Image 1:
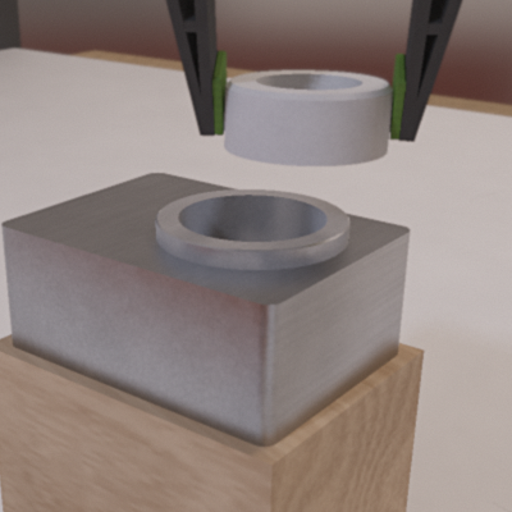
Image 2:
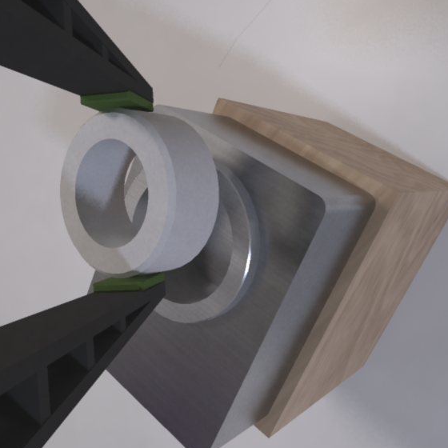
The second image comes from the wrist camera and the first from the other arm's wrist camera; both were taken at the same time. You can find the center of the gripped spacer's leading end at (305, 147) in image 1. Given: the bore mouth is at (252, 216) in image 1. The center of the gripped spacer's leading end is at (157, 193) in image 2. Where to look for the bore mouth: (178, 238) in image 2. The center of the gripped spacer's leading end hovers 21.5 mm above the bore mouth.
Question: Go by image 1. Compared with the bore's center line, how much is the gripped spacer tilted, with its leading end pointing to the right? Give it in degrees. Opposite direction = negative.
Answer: 0
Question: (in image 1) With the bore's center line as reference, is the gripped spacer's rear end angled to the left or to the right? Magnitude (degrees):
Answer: 0°
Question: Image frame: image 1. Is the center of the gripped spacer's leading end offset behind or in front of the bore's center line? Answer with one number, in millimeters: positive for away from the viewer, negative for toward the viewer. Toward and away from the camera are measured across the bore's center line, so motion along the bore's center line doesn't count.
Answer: -13
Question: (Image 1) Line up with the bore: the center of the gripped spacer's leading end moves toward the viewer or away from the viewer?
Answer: away
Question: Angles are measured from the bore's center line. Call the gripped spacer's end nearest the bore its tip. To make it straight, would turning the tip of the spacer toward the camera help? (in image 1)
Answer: No
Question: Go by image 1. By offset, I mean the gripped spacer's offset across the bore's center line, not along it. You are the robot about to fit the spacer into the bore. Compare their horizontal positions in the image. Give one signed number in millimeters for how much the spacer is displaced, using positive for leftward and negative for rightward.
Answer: -12 mm
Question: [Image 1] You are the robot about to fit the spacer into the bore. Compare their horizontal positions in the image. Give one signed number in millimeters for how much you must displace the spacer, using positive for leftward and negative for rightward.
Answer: +12 mm
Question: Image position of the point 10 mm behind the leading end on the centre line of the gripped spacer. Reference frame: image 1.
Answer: (307, 104)
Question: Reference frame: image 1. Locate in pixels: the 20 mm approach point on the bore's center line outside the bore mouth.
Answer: (254, 139)
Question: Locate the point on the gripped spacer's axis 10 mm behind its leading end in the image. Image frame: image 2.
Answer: (126, 193)
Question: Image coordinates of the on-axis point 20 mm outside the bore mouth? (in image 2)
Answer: (128, 245)
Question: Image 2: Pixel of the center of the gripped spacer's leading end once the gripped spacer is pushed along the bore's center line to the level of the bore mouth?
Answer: (211, 192)
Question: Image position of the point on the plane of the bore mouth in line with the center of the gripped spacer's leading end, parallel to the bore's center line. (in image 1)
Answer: (300, 235)
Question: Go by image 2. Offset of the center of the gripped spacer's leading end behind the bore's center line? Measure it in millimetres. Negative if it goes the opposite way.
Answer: -13
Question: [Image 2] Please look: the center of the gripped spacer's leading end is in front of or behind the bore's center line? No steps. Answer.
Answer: in front
